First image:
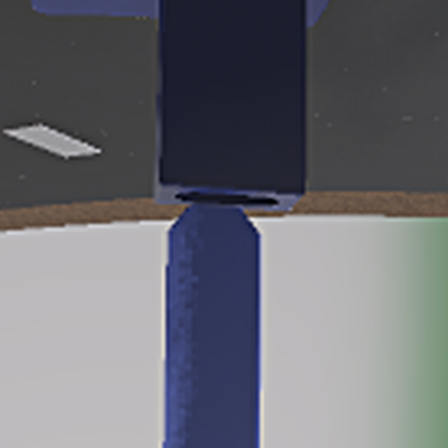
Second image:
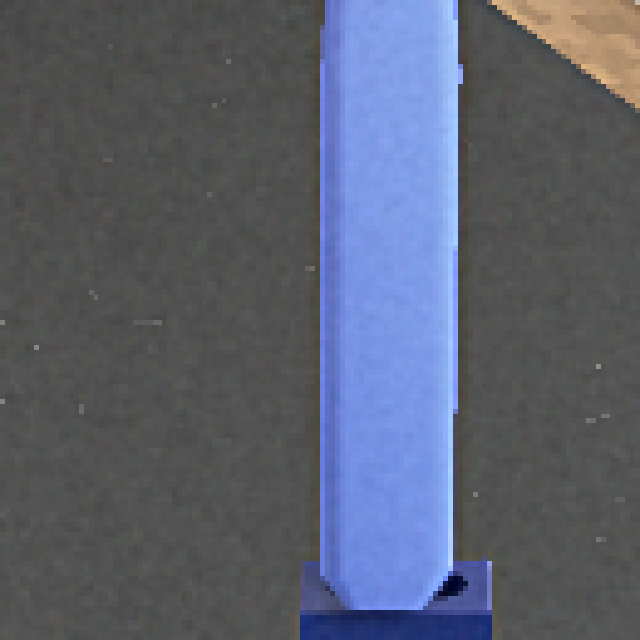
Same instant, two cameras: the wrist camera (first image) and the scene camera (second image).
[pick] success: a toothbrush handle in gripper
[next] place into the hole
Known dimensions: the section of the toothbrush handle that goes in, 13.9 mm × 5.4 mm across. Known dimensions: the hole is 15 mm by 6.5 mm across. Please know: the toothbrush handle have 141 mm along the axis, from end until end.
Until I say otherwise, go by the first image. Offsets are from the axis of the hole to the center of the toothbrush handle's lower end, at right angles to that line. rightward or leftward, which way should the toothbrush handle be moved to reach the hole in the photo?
rightward
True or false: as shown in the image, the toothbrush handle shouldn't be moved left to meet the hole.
True
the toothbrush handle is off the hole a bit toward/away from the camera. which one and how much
away, 5 mm
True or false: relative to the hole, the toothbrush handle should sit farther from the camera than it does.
False
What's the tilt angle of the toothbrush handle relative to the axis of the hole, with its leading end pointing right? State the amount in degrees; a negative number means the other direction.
-1
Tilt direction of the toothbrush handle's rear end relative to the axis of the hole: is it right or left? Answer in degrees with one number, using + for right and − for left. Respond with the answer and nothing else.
1
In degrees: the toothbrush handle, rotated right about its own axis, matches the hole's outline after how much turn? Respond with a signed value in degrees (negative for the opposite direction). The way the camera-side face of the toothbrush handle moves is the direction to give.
2
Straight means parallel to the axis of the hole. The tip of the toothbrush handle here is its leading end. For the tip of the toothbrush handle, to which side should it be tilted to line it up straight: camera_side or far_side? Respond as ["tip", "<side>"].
["tip", "camera_side"]
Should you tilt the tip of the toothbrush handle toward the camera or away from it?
toward
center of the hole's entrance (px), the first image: x=227, y=199
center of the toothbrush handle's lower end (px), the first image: x=214, y=209
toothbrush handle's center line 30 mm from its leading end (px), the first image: x=212, y=403
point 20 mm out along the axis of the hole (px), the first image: x=223, y=333
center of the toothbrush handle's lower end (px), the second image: x=384, y=605
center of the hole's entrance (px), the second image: x=396, y=584
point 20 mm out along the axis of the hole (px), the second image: x=397, y=413
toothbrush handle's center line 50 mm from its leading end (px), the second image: x=389, y=141
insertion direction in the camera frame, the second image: [0.06, 0.83, 0.55]
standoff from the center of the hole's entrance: 0 mm
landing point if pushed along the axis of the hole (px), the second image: x=384, y=609
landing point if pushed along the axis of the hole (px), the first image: x=214, y=206
